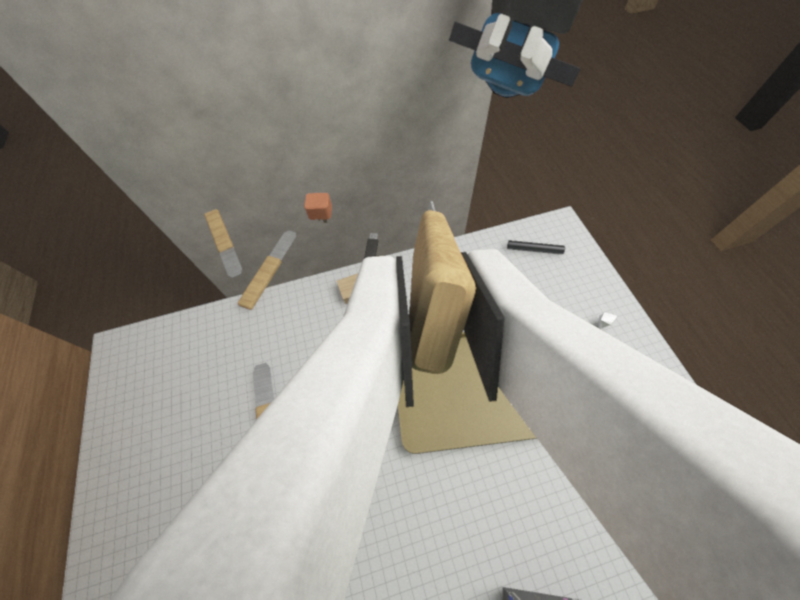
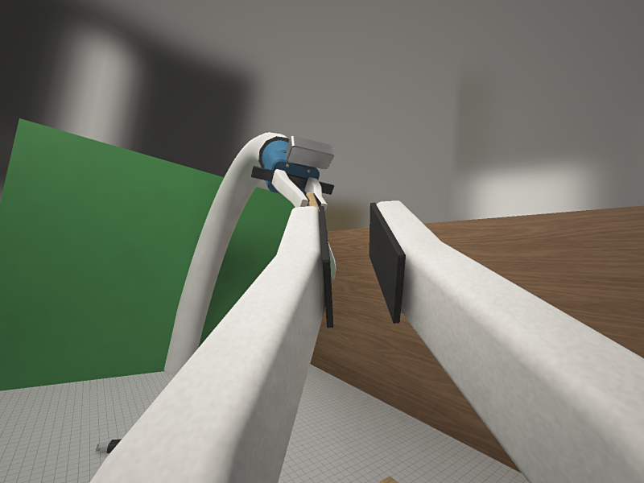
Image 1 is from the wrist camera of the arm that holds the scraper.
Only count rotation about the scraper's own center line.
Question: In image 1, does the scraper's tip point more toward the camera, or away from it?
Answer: Away
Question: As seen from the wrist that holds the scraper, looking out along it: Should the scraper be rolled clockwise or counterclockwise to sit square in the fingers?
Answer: Counterclockwise
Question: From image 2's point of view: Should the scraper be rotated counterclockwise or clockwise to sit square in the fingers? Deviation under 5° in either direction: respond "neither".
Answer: Clockwise
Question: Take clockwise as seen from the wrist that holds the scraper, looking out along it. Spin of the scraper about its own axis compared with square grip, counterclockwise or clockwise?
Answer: Clockwise
